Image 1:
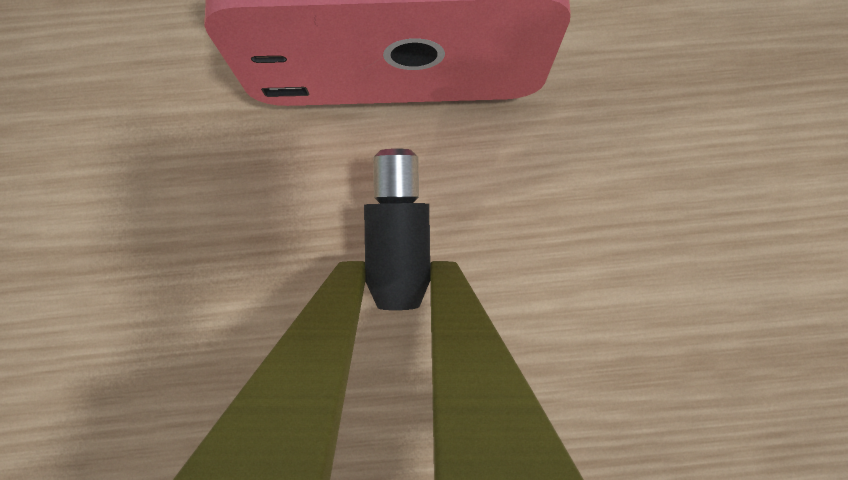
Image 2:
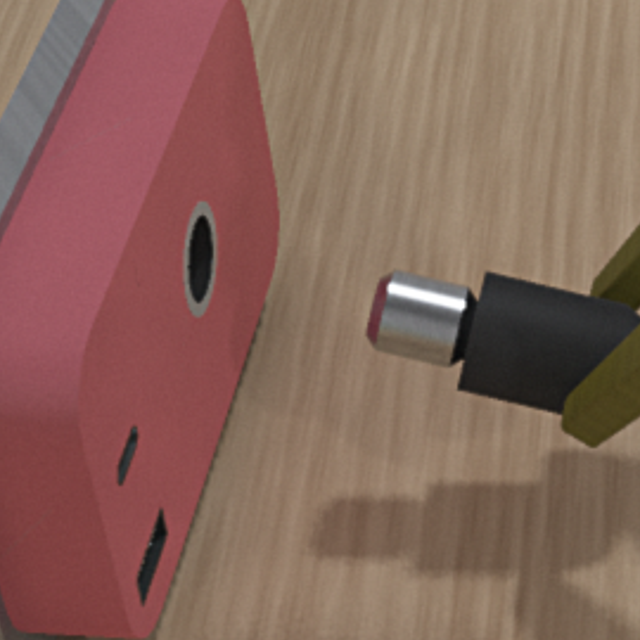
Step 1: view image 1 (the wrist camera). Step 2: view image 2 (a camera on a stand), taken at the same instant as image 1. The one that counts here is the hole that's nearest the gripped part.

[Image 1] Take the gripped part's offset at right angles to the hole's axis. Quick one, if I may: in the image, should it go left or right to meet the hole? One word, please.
right

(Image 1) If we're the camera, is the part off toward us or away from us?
away from us

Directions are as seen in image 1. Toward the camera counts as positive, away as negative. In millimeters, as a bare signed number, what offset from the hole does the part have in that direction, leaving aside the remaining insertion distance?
-2.8

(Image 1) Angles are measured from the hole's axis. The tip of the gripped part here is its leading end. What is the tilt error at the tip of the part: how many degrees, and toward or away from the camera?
14° toward the camera

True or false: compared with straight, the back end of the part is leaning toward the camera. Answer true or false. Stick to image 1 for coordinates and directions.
false
